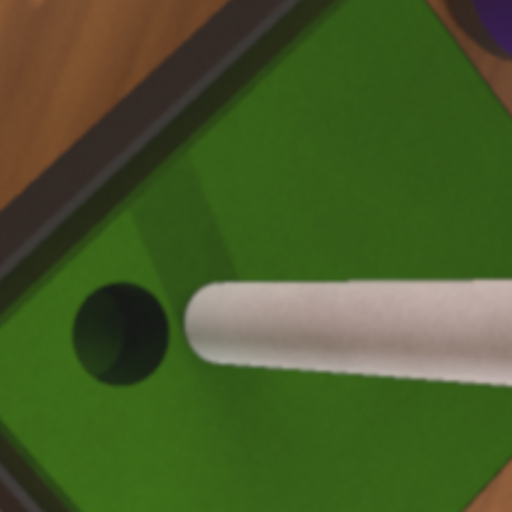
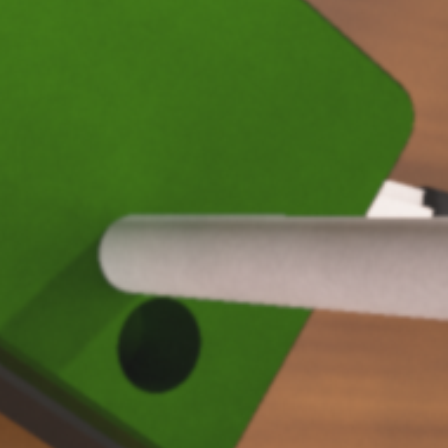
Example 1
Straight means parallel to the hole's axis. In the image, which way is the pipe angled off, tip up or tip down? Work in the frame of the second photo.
Tip down
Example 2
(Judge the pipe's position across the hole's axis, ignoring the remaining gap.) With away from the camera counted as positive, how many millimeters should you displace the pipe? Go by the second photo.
6.7 mm
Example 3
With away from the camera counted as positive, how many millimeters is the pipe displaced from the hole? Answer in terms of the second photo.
-6.7 mm
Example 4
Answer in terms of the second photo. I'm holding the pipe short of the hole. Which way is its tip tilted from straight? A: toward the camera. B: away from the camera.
B
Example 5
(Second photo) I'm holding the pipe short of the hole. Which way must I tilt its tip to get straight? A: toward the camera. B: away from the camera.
A
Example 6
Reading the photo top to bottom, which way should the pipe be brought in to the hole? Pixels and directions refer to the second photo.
Toward the bottom
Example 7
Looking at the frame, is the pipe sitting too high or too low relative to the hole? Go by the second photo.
Too high
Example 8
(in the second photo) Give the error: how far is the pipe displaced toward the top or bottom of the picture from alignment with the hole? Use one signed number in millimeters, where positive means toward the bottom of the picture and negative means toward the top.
-10.2 mm
